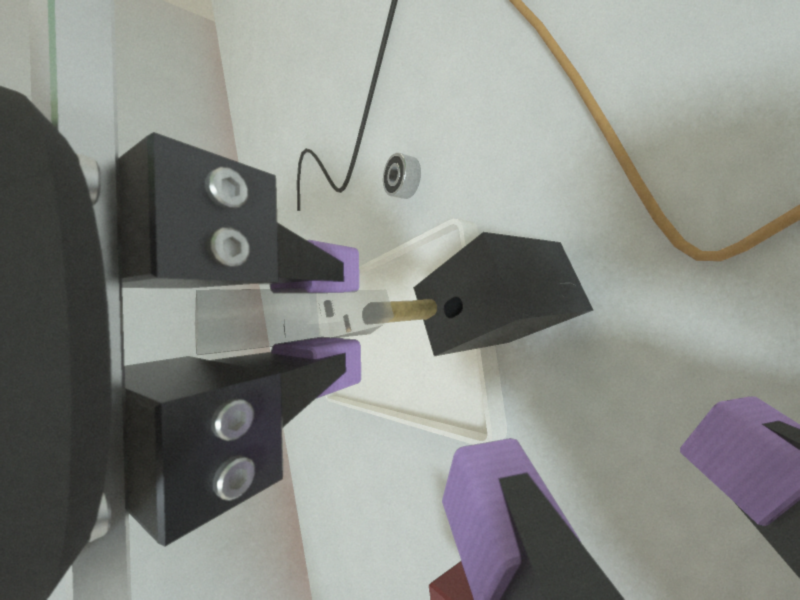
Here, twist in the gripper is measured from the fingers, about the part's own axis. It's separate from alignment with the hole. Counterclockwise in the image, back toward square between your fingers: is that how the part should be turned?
No
